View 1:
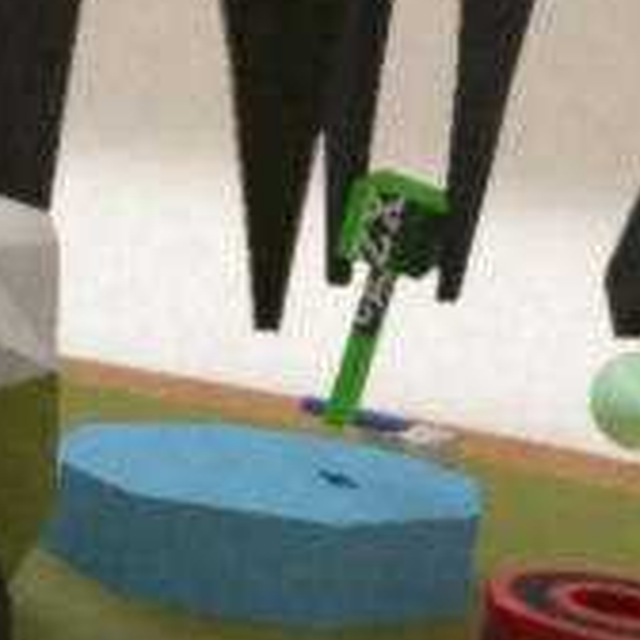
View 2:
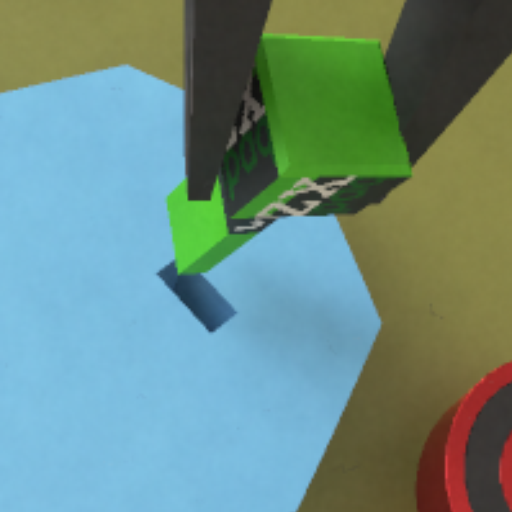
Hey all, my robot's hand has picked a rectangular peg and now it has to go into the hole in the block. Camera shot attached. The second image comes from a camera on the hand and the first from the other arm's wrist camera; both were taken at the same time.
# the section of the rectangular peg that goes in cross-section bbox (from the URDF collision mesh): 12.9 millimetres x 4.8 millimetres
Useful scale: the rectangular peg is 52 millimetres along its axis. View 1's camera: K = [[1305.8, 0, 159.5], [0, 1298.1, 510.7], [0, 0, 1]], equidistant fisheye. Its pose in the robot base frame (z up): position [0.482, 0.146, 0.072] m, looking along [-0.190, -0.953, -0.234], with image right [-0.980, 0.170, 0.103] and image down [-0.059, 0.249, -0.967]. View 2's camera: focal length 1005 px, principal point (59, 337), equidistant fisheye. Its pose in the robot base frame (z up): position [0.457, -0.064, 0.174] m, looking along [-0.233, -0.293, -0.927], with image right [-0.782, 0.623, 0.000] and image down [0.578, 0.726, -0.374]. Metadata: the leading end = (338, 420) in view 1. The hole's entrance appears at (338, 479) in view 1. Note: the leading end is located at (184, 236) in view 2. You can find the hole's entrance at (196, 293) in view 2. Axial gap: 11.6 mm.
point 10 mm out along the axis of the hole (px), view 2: (204, 267)
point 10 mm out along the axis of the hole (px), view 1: (344, 432)
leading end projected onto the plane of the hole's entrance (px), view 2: (176, 268)
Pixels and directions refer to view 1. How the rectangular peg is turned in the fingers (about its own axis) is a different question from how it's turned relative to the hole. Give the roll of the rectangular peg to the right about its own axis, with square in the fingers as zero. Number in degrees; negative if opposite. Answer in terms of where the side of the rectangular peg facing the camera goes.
+7
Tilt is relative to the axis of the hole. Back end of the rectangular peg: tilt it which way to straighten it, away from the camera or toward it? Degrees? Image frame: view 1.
Away from the camera, 13°
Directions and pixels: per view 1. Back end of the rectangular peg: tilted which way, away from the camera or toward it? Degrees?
Toward the camera, 13°
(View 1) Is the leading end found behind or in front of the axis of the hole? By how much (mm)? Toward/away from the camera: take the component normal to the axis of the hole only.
behind, 5.5 mm
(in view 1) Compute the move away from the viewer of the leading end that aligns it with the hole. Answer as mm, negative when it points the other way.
-5.5
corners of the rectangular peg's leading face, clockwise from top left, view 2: (169, 204), (187, 203), (198, 269), (180, 270)
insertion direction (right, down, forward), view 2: [0.00, 0.37, 0.93]
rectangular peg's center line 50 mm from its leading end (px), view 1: (407, 195)
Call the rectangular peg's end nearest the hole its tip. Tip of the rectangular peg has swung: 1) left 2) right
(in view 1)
1
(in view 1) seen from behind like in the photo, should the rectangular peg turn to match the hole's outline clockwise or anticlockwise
anticlockwise
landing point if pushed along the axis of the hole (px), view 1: (331, 473)
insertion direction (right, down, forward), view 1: [-0.10, 0.97, 0.23]
